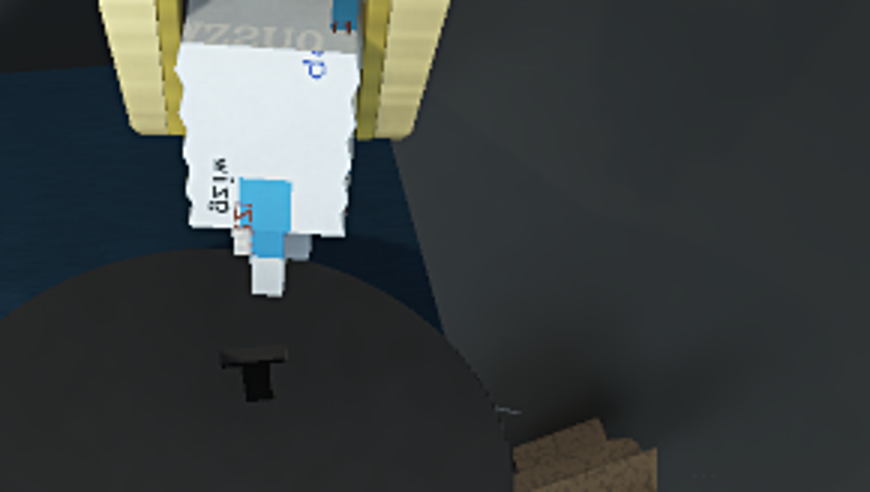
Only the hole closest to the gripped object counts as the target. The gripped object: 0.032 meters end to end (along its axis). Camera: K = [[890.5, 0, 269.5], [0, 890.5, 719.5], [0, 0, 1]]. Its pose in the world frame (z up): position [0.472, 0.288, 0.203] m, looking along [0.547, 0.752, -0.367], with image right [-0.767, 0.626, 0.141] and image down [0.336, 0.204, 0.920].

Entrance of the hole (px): [257, 373]
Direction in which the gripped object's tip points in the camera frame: [-0.01, 0.37, 0.93]
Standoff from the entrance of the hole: 21.2 mm
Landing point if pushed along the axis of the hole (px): [268, 381]
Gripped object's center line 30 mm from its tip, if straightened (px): [273, 23]
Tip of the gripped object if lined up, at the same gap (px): [256, 259]

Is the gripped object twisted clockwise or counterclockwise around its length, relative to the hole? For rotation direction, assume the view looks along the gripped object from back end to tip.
Clockwise

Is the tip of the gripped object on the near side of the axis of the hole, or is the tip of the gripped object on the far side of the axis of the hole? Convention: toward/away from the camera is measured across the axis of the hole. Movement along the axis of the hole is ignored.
Near side

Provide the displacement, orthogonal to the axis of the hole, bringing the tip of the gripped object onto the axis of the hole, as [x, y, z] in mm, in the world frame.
[1.2, -1.0, -1.8]

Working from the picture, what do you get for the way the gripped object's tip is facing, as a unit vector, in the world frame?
[0.64, 0.77, 0.00]
